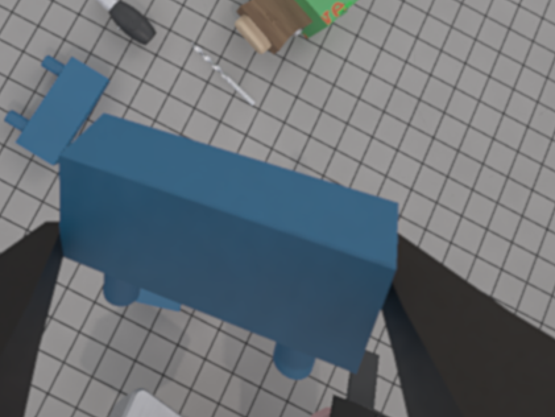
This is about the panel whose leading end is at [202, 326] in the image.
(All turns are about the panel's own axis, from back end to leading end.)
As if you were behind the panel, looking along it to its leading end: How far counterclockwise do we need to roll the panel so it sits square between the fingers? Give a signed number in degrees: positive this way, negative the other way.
19

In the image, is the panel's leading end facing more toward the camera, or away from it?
away
